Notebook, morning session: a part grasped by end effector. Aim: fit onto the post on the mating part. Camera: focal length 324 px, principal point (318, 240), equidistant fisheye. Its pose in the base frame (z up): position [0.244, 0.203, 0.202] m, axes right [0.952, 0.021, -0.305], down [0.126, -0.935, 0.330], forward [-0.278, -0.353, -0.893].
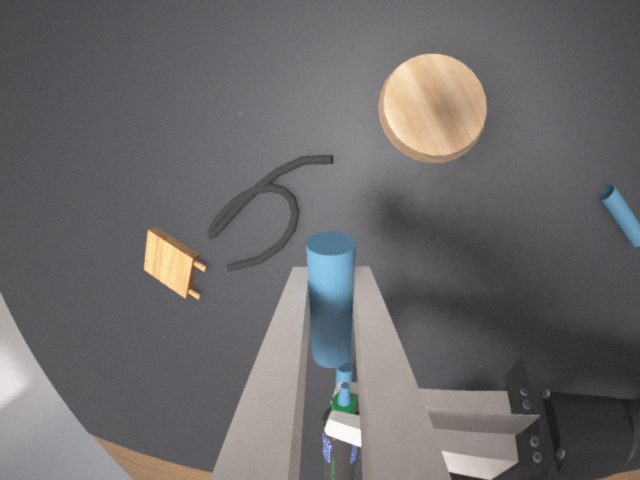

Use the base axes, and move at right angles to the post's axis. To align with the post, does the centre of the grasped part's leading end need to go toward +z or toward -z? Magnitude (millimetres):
+z, 4.4 mm

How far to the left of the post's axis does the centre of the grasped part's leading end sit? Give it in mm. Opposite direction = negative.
5.3

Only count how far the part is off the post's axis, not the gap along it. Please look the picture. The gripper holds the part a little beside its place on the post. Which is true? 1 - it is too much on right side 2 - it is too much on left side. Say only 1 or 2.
2

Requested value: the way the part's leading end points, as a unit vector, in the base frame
[0.00, -0.99, -0.16]

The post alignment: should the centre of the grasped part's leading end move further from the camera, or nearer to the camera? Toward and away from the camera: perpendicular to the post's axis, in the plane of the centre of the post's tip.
Nearer

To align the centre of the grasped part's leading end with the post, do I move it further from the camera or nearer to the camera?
Nearer

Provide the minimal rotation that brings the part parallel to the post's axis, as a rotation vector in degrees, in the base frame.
[0, 0, 0]
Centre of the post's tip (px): (345, 385)
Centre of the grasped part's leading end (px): (331, 354)
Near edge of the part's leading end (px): (330, 368)
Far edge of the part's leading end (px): (332, 340)
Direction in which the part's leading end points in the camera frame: [0.03, 0.87, 0.49]
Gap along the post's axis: 11.7 mm
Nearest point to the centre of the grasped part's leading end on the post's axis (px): (346, 366)
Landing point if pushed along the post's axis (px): (331, 373)
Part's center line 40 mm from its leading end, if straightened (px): (331, 263)
